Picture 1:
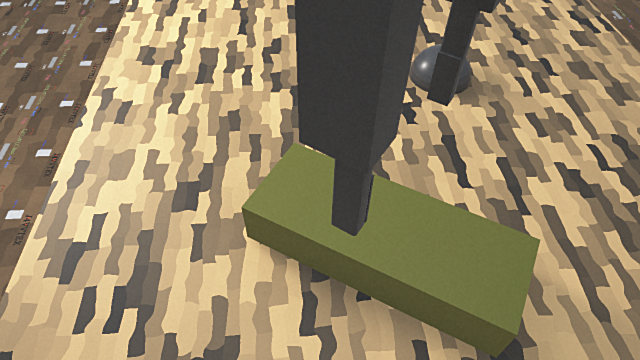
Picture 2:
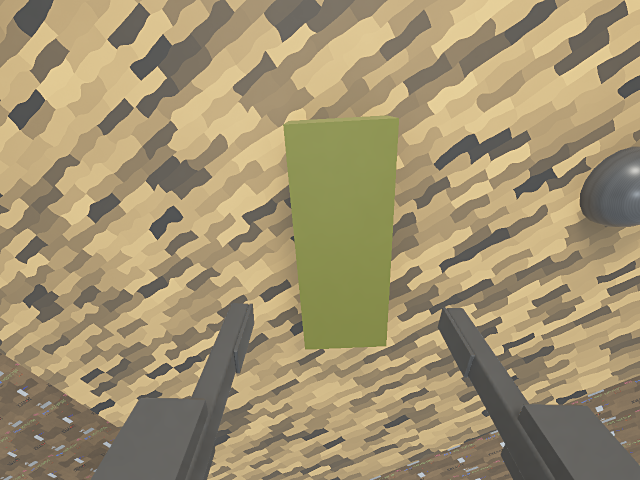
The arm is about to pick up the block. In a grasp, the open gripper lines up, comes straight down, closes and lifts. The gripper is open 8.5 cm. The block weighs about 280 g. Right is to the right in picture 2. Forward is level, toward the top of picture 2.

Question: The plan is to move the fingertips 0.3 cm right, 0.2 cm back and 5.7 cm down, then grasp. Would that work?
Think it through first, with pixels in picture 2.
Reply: Open fingertips: (276, 257) and (410, 261)
Their height above the table: 3.5 cm
Way in: clear.
Between the pads: nothing. They close 0.3 cm short of it.
Answer: No

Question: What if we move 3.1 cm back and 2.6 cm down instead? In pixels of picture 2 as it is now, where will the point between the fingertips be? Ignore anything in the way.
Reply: (341, 328)

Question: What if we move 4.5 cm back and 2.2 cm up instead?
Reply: (347, 426)

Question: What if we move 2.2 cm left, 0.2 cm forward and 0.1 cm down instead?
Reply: (298, 309)

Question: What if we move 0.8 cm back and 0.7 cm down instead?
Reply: (345, 318)

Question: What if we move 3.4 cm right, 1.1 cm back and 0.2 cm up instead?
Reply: (420, 336)

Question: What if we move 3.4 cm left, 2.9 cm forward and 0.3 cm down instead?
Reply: (268, 256)

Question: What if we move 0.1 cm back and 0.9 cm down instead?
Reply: (345, 303)
